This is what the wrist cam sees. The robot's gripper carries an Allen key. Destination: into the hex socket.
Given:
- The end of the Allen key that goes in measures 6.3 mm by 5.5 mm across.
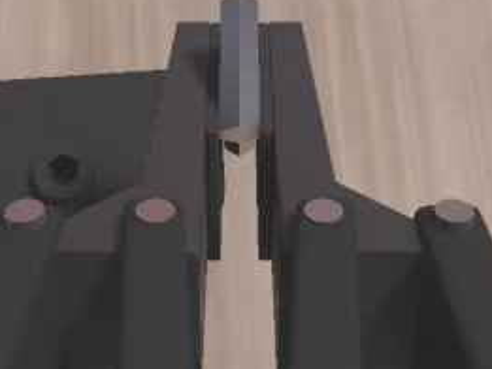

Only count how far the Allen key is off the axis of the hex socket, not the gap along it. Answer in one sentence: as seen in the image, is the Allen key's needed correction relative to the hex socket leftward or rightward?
Its needed correction is leftward.
